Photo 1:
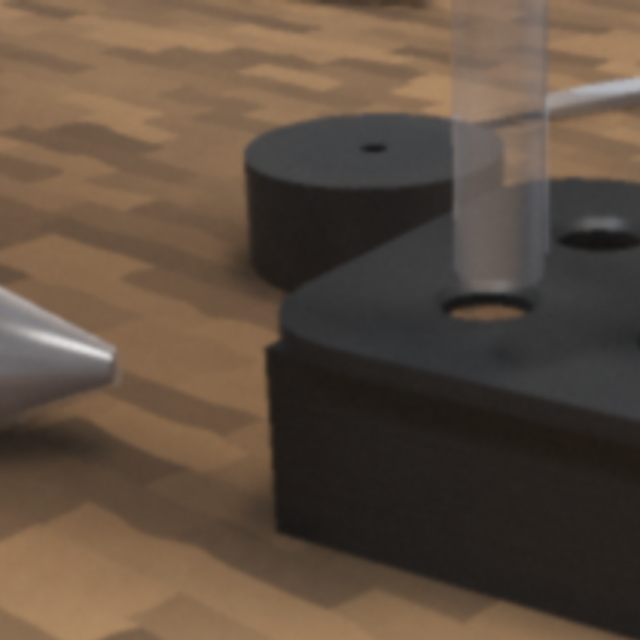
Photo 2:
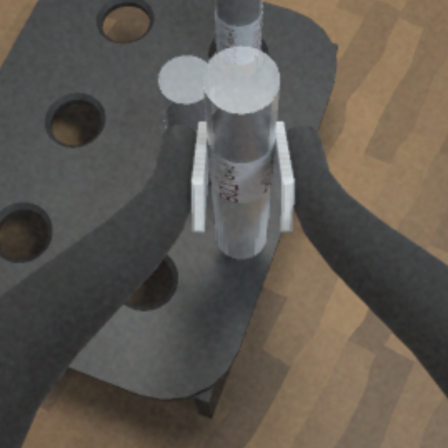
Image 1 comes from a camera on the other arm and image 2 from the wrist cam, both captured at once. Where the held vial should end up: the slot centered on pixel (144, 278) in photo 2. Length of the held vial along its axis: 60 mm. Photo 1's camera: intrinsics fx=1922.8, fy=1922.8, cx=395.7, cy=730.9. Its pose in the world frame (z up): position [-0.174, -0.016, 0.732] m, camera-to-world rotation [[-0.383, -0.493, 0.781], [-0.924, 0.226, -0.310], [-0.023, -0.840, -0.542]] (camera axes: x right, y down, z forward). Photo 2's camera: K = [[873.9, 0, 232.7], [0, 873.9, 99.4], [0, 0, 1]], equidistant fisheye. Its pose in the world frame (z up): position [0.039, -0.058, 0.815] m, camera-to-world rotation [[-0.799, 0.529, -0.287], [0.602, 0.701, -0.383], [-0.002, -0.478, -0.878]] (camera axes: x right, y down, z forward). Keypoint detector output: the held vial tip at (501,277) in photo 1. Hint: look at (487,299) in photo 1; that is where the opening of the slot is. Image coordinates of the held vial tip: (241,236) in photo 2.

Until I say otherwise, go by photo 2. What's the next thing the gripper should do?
Move the held vial 19.3 mm left and 2.5 mm closer to the camera. Then guide it straight in.
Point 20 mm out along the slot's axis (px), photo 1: (488,127)
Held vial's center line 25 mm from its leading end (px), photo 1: (499,32)
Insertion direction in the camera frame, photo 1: [0.02, 0.84, 0.54]
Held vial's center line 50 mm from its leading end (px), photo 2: (241,115)
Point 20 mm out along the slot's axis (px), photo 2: (133,245)
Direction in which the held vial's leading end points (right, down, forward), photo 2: [0.01, 0.47, 0.89]
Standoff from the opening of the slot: 9.5 mm
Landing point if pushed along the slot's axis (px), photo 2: (240,252)
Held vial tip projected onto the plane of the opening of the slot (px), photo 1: (500,361)
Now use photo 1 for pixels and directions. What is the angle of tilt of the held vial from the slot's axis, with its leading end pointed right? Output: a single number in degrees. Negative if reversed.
1
